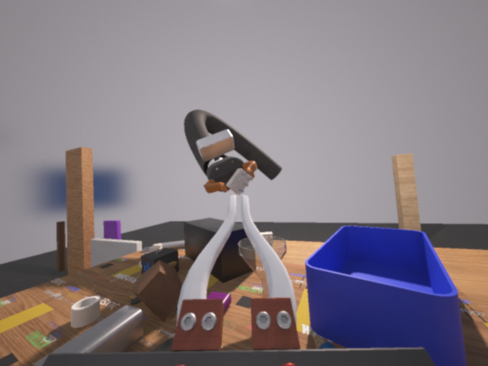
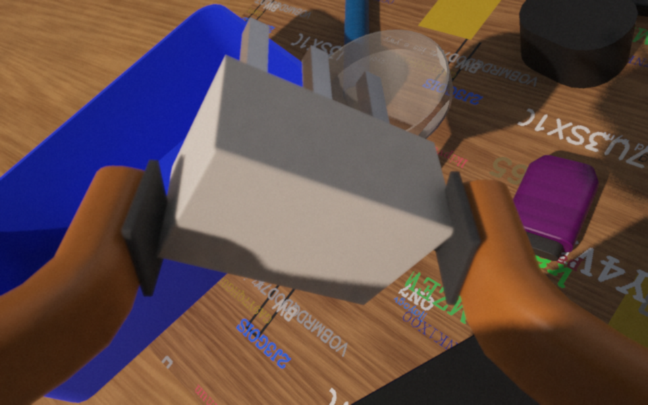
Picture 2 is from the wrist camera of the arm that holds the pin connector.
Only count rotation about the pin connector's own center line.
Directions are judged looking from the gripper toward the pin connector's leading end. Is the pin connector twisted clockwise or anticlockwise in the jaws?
clockwise
